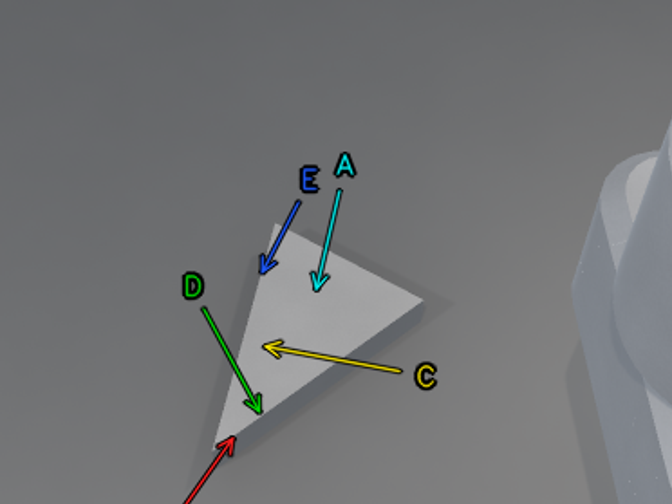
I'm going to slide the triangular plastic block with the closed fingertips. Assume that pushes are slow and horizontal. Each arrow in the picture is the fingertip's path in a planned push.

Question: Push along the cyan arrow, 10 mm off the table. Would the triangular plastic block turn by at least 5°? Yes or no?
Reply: No
